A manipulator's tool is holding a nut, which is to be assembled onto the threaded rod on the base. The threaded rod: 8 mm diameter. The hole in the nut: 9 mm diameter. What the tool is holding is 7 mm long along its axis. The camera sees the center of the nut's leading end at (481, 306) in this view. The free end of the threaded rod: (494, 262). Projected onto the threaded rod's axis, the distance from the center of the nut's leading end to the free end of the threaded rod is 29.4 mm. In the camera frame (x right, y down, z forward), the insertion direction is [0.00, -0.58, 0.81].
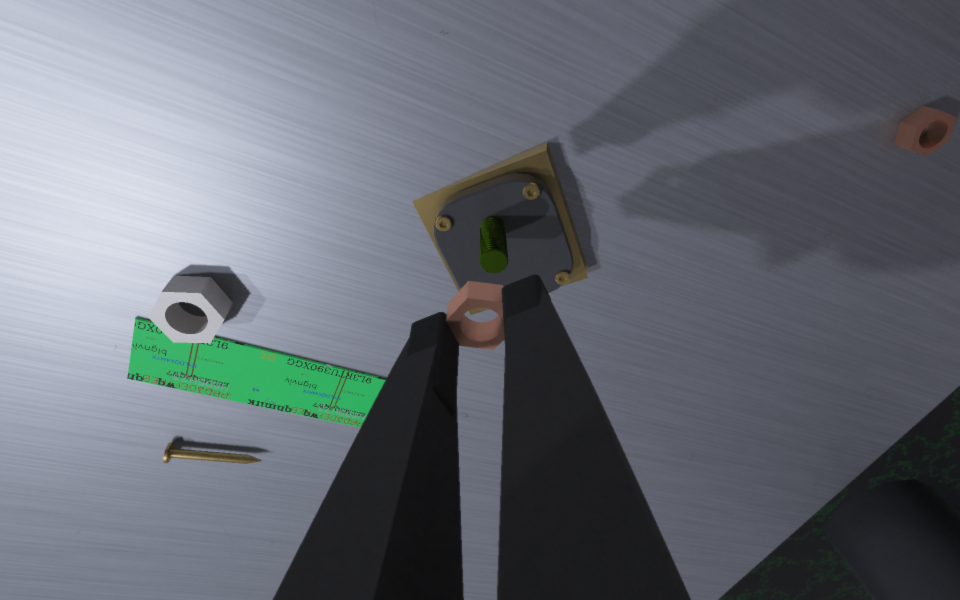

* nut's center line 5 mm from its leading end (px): (481, 319)
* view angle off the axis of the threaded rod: 31°
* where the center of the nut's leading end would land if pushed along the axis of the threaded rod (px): (481, 241)
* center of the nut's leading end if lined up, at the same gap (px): (497, 329)
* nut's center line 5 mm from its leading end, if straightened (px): (481, 319)
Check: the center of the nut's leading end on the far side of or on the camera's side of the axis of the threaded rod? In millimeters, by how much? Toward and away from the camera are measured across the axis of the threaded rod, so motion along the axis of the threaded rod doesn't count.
camera's side, 7 mm
